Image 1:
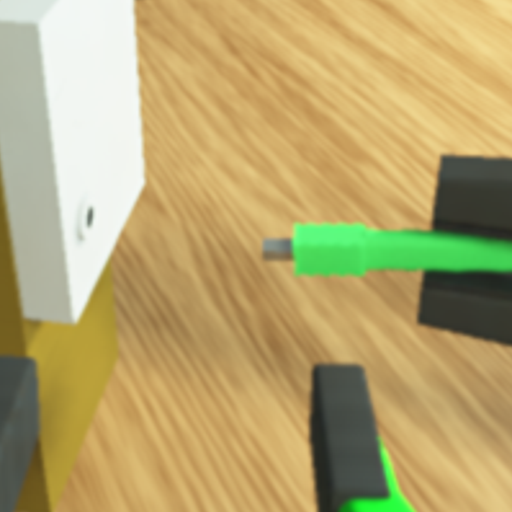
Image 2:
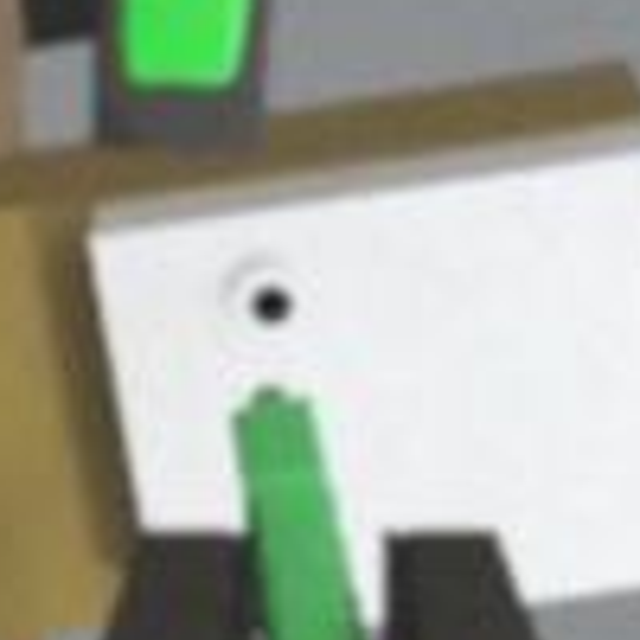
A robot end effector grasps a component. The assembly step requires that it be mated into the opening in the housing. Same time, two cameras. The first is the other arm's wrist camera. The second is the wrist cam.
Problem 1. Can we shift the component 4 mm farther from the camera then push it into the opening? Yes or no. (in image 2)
No. Tilt the component's rear end 4° left and 4° closer to the camera, pivoting on its tip. Then make that move, and slide it straight in.
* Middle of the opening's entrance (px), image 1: (90, 217)
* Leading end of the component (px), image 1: (263, 249)
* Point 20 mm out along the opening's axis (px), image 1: (192, 228)
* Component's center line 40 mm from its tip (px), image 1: (489, 250)
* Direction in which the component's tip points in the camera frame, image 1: [-0.99, 0.01, 0.12]
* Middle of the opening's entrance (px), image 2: (271, 305)
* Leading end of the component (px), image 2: (270, 402)
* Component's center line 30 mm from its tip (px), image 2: (304, 584)
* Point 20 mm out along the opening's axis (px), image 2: (274, 382)
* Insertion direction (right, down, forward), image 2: [-0.03, -0.28, 0.96]
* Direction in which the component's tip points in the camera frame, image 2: [-0.11, -0.35, 0.93]
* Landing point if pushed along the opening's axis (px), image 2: (266, 266)
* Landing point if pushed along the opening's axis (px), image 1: (82, 230)
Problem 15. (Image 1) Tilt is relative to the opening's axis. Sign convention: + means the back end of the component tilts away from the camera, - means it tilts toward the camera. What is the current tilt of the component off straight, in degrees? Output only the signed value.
+2
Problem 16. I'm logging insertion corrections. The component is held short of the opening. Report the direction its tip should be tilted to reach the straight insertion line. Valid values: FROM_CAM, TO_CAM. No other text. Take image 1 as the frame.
FROM_CAM
